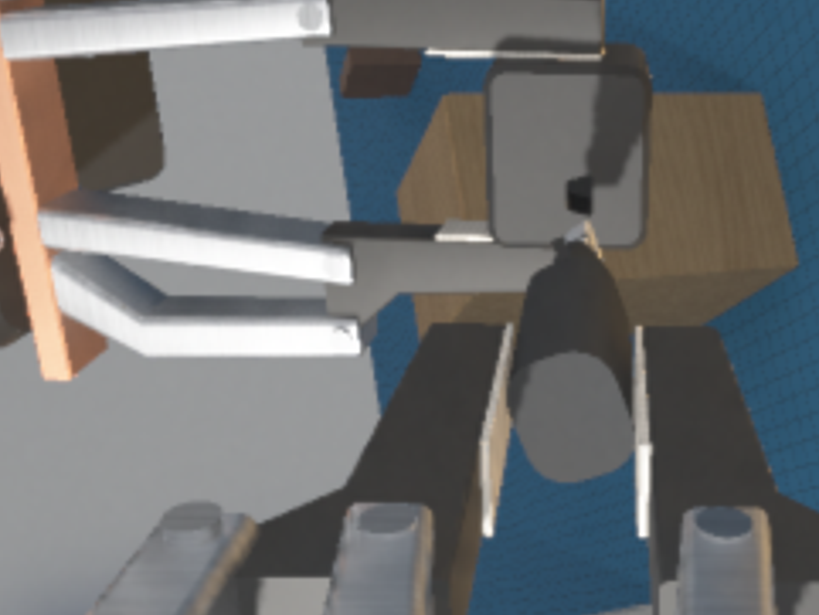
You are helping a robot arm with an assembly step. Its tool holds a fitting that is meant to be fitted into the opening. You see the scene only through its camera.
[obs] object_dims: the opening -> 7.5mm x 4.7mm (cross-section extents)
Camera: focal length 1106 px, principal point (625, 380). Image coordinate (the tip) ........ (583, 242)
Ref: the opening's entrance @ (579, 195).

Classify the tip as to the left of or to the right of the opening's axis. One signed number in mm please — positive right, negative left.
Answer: 1.3

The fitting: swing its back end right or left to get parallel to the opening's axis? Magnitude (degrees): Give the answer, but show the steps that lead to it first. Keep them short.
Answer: Tip at (583, 242)
50 mm back along its center line: (574, 367)
If it were straight, that would be at (574, 365)
The difference has a component of 0.0 px right
At about 8.15 px/mm, that's 0.0 / 8.15 = 0.0 mm
Its back end leans asin(0.0 / 50) = 0° that way
Answer: 0°

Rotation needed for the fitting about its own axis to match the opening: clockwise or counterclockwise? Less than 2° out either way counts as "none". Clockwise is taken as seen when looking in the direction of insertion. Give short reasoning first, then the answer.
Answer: Across its tip, its midline runs from (572, 246) to (594, 238)
Matched to the opening, that would run from (571, 242) to (594, 242)
So it's rolled about 20° counterclockwise
Answer: Clockwise

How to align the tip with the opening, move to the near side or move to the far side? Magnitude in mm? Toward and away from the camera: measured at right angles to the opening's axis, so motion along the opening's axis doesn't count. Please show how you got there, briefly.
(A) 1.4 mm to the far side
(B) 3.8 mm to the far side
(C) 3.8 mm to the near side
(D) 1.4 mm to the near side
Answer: Tip at (583, 242), opening at (579, 195)
Gap along the axis ≈ 14.4 mm
Pushed straight in, it lands at (584, 217)
Its miss has a component of 21.2 px to the far side
Scale that way ≈ 5.56 px/mm
Offset = 21.2 / 5.56 = 3.8 mm
Answer: C

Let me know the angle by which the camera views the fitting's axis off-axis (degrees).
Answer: 18

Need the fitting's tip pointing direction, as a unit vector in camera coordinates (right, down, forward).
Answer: [-0.01, -0.42, 0.91]

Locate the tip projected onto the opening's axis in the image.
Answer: (576, 219)
